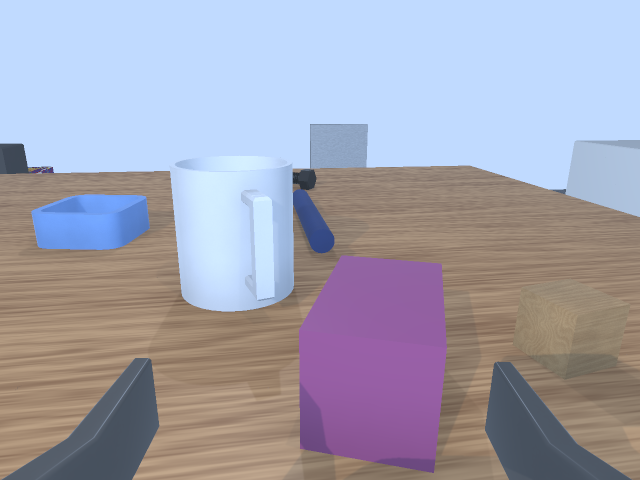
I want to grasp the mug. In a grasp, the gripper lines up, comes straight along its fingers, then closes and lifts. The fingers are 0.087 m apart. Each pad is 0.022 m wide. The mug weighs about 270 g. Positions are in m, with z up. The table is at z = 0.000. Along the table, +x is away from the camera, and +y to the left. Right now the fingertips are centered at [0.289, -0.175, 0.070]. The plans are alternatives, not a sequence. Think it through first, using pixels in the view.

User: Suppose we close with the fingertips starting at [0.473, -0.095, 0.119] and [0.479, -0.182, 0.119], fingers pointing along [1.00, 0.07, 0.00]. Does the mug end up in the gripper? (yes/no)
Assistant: Open fingertips: [192, 140] and [332, 140]
Their height above the table: 0.119 m
Way in: clear.
Between the pads: nothing. They close 0.021 m to the side of it.
Answer: no

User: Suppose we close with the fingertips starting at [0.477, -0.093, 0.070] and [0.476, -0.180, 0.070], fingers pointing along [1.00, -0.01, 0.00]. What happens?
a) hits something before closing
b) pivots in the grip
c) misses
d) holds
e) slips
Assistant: Open fingertips: [196, 214] and [328, 216]
Their height above the table: 0.070 m
Way in: a finger hits the block at [381, 339].
Answer: a
